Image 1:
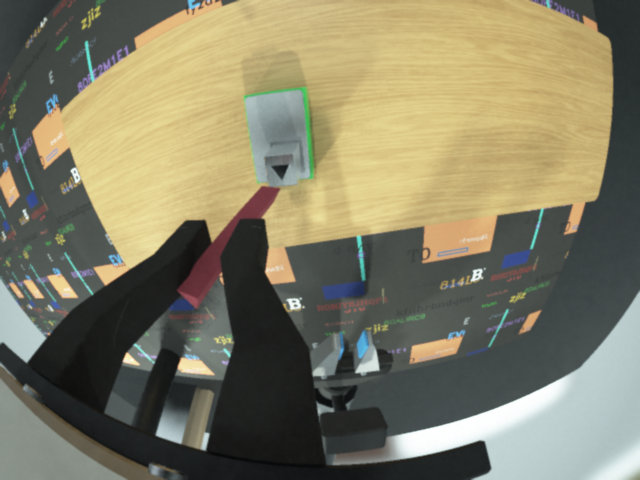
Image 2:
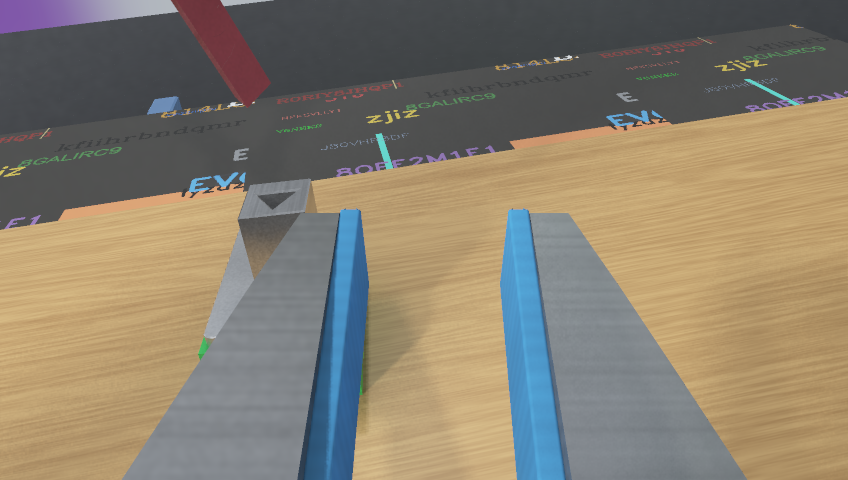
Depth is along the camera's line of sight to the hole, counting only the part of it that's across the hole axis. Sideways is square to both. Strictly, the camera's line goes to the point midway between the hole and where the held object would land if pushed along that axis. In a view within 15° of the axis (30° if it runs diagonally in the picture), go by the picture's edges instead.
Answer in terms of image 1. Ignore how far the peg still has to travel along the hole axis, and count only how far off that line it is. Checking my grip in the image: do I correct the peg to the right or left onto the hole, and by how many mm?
Left, 1.0 mm
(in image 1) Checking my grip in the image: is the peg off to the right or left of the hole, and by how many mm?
Right, 1.0 mm
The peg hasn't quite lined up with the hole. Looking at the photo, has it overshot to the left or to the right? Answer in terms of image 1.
It has overshot to the right.
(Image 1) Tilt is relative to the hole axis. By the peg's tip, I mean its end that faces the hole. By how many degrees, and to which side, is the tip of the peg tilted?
10° to the right
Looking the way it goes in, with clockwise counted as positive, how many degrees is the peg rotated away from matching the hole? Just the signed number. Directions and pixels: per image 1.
+4
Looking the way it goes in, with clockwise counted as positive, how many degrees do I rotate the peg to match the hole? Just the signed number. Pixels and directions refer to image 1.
-4
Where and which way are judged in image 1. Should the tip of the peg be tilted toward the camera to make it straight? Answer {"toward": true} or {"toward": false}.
{"toward": false}
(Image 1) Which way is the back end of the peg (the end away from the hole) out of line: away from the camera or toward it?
Away from the camera
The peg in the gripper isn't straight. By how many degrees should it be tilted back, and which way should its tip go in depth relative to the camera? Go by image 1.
17°, tip away from the camera
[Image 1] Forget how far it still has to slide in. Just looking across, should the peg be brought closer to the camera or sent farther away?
closer
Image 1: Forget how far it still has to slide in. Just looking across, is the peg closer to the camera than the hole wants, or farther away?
farther away
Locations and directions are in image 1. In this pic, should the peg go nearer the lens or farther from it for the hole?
Nearer
